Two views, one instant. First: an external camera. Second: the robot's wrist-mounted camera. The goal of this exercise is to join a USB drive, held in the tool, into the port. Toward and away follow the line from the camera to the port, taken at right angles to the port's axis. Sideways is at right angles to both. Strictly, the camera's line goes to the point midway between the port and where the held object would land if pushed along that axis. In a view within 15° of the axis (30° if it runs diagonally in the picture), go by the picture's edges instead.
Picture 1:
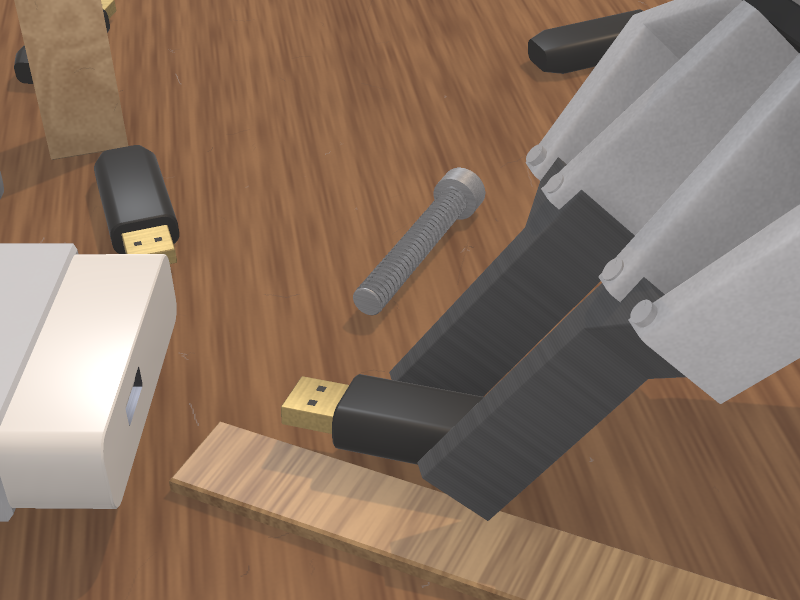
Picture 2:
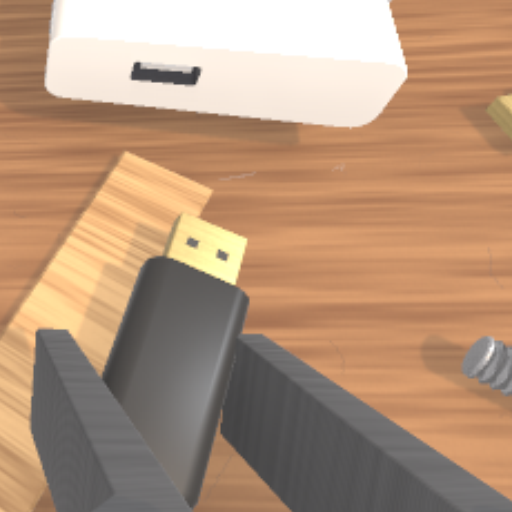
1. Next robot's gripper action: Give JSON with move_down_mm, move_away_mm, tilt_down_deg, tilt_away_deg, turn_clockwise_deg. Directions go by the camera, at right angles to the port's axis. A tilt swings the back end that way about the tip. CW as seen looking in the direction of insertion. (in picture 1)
{"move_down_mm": -0.7, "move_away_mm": -14.0, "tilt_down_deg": -10, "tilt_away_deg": 11, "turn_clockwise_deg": -7}
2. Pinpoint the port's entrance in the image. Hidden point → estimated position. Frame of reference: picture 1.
(134, 395)
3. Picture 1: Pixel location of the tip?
(291, 399)
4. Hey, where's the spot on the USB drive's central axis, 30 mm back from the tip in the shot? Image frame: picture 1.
(429, 426)
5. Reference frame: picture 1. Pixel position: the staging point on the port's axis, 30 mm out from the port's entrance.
(283, 396)
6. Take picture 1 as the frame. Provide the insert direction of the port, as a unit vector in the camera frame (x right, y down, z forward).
[-1.00, 0.00, 0.06]
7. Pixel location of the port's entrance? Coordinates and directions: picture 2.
(165, 73)
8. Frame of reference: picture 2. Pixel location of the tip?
(209, 230)
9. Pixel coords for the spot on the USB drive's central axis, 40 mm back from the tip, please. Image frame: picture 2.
(147, 429)
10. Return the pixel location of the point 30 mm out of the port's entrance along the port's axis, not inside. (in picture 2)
(165, 194)
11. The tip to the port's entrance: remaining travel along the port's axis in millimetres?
29.6 mm
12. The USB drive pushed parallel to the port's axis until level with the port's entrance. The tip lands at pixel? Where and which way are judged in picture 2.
(204, 111)
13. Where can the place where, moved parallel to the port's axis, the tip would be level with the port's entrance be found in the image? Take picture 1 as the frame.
(151, 399)
